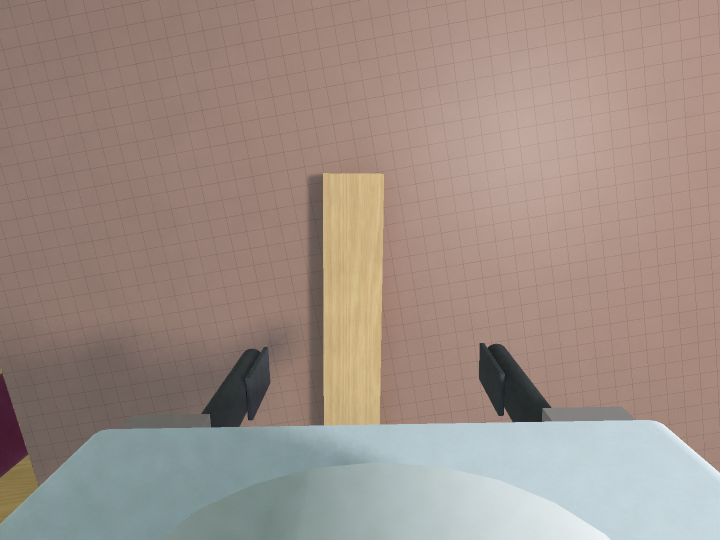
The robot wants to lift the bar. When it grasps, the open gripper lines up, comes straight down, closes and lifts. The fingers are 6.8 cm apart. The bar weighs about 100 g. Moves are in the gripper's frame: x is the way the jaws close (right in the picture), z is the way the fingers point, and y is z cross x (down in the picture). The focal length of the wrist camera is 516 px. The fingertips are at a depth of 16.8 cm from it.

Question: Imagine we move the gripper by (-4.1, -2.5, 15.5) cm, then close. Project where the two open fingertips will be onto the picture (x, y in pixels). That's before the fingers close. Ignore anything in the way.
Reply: (248, 234) and (359, 231)

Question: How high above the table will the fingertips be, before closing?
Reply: 1.7 cm

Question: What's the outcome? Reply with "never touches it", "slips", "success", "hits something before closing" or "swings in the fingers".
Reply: hits something before closing

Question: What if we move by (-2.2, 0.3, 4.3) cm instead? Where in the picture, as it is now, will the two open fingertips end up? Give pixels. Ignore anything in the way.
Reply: (235, 334) and (402, 330)

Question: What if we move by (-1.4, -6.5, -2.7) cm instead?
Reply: (177, 163) and (448, 155)

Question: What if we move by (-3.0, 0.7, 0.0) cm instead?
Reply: (179, 386) and (385, 382)

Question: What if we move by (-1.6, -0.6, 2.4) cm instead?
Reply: (237, 326) and (421, 322)
